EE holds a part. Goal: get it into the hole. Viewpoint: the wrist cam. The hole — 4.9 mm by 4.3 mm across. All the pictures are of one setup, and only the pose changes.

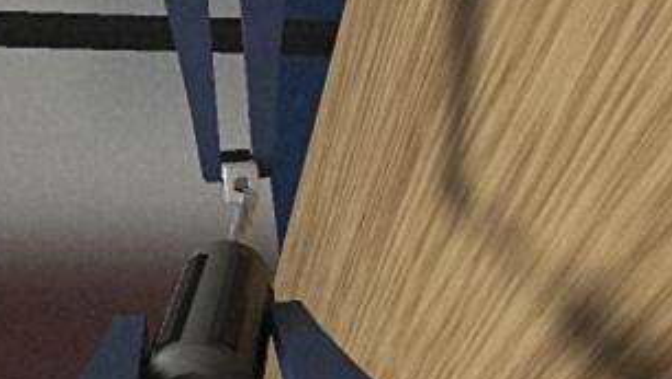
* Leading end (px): (249, 196)
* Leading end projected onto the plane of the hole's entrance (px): (247, 189)

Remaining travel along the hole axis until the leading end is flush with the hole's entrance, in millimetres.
Unclear when looking along the axis: probably 0 to 17 mm. A look from the side would settle it.

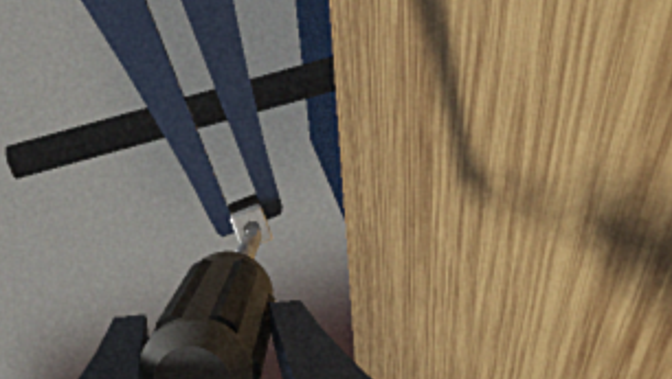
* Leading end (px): (253, 235)
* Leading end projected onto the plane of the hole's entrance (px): (251, 228)

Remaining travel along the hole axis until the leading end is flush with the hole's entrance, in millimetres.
Unclear when looking along the axis: probably 0 to 17 mm. A look from the side would settle it.

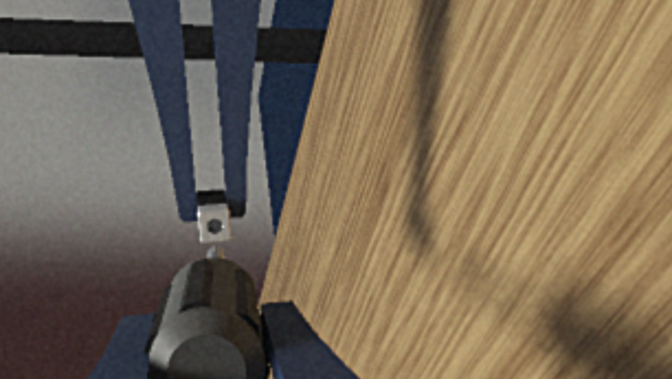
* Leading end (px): (216, 253)
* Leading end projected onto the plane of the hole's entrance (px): (213, 230)

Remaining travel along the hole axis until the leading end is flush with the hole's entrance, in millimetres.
Unclear when looking along the axis: probably 6 to 32 mm. A look from the side would settle it.

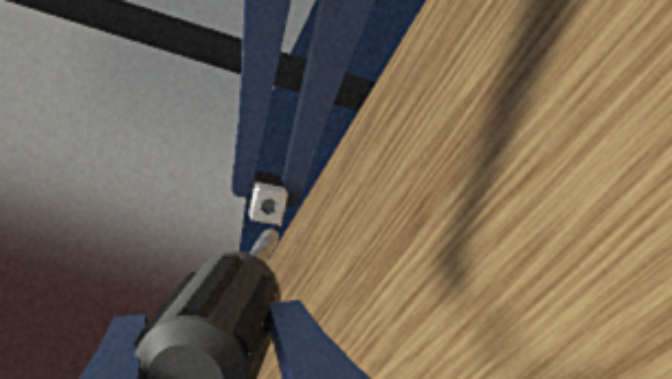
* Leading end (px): (270, 236)
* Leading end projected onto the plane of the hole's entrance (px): (266, 220)

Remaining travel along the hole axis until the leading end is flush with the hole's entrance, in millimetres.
Unclear when looking along the axis: probably 1 to 27 mm. A look from the side would settle it.

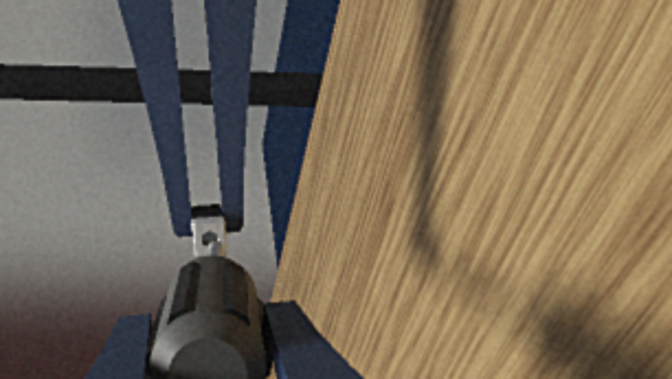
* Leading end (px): (215, 248)
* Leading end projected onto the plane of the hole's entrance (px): (214, 240)

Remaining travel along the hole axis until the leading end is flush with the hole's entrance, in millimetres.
Unclear when looking along the axis: probably 0 to 18 mm. A look from the side would settle it.

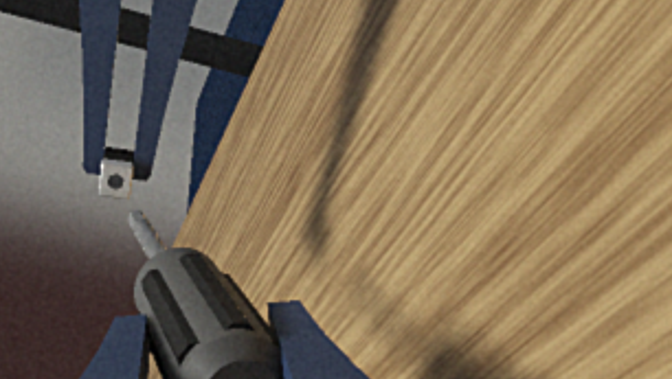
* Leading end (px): (136, 217)
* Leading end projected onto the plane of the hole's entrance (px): (136, 193)

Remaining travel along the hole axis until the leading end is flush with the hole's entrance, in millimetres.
Unclear when looking along the axis: probably 10 to 36 mm. A look from the side would settle it.

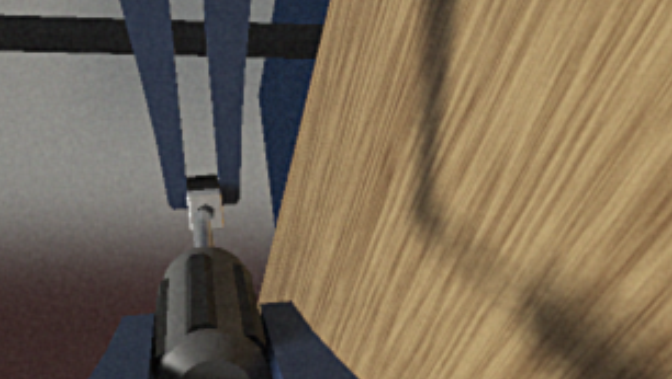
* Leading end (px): (202, 217)
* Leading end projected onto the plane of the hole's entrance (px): (201, 213)

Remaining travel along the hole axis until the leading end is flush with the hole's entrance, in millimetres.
Unclear when looking along the axis: probably 0 to 13 mm. A look from the side would settle it.
